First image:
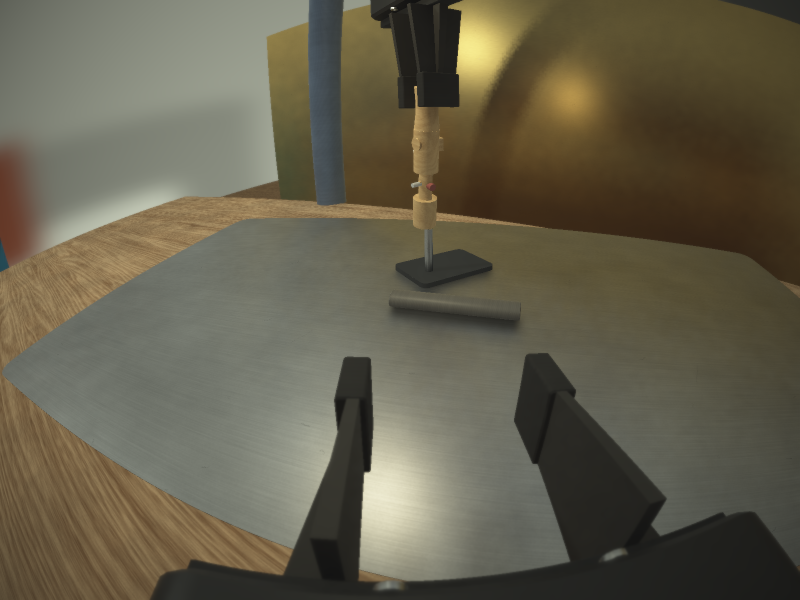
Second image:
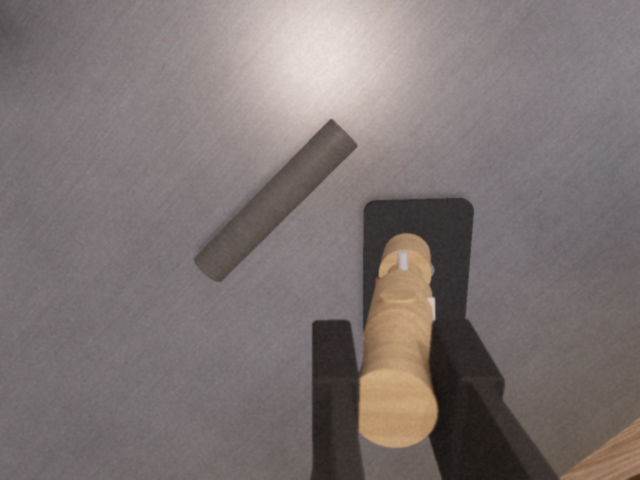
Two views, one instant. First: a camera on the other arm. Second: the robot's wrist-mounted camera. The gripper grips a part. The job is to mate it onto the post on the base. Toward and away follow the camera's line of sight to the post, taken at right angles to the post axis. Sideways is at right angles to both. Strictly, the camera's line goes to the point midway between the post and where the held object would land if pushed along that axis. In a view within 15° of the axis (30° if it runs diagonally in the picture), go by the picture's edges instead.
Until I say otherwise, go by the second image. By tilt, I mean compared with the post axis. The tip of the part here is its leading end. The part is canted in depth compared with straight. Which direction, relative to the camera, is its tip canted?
Away from the camera
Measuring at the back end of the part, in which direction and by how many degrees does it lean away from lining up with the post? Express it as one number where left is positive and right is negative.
+8.3°
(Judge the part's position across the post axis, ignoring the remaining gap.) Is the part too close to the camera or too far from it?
Too close
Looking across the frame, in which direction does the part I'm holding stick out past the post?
To the left.
